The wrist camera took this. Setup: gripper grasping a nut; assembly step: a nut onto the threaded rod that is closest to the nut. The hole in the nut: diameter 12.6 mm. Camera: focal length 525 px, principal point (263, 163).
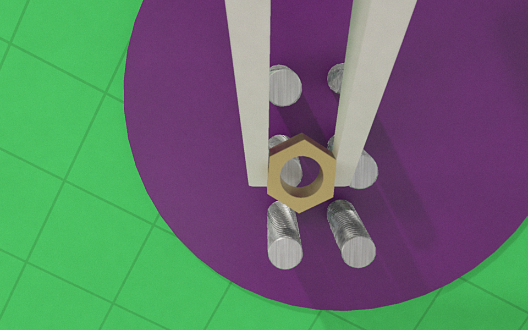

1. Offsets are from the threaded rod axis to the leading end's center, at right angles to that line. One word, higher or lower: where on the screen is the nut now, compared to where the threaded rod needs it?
higher
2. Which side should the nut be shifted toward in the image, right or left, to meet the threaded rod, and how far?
Left, 4 mm
